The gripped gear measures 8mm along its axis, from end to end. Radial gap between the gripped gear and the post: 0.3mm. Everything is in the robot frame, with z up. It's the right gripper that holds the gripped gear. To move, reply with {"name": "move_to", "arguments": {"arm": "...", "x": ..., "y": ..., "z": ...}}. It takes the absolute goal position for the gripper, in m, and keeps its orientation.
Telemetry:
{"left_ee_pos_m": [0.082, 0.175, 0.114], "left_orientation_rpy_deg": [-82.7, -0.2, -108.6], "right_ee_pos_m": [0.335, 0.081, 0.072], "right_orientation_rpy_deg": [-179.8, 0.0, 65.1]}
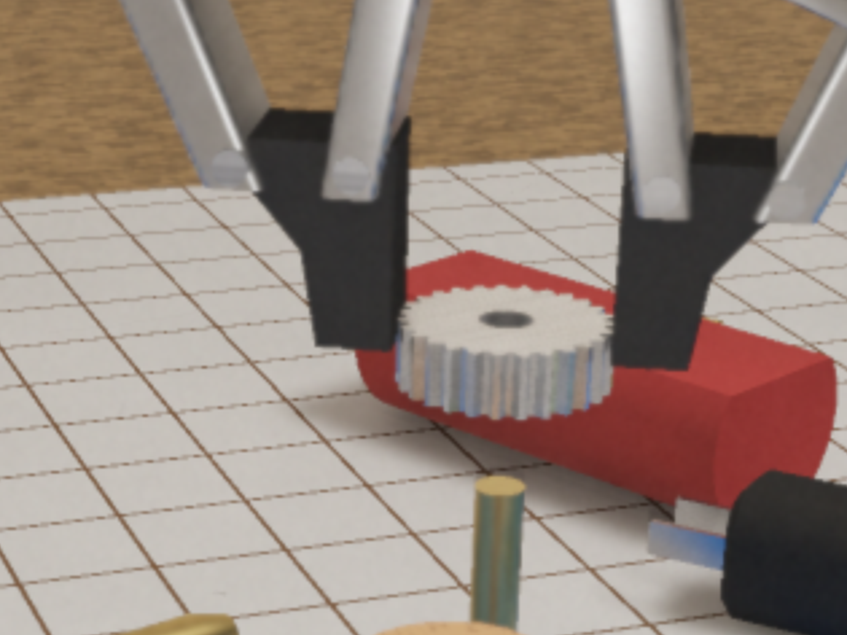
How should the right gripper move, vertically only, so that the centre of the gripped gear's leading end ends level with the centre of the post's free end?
{"name": "move_to", "arguments": {"arm": "right", "x": 0.335, "y": 0.081, "z": 0.057}}
